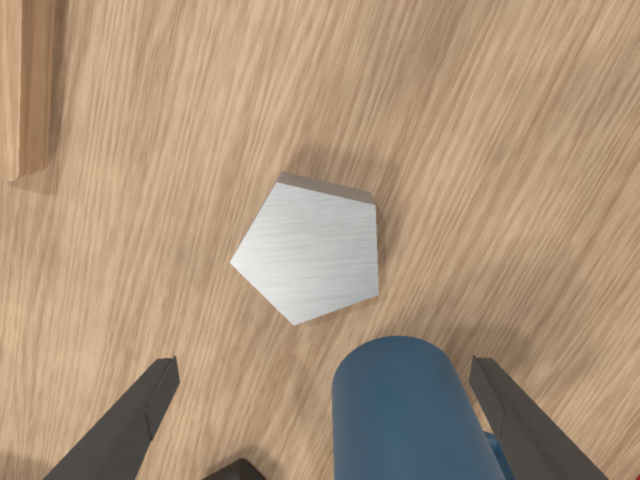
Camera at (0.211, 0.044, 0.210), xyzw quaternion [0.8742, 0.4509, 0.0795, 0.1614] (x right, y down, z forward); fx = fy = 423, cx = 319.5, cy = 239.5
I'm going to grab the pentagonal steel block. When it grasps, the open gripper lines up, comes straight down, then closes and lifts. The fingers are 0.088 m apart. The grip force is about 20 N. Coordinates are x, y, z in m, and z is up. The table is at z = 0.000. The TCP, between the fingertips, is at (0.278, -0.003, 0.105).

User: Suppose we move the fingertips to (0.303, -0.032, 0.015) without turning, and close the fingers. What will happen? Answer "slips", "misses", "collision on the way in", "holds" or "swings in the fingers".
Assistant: slips

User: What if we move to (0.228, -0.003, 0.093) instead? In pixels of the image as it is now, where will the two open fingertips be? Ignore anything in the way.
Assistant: (75, 228) and (375, 227)

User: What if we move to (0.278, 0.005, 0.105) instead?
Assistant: (196, 357) and (492, 356)
